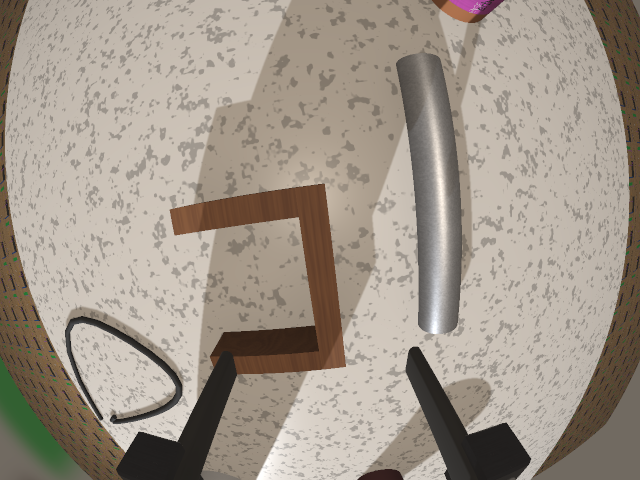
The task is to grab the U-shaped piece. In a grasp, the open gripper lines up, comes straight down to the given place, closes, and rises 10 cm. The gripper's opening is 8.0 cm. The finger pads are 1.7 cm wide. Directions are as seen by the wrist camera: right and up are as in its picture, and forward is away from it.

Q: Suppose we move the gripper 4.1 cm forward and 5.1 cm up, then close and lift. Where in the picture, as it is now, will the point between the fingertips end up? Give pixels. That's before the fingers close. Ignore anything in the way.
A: (321, 249)

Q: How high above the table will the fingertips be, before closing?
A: 1.8 cm

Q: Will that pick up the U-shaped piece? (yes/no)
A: yes

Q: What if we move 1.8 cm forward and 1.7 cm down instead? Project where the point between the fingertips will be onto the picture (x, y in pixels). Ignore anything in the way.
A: (320, 377)

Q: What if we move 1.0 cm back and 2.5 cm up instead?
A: (321, 321)
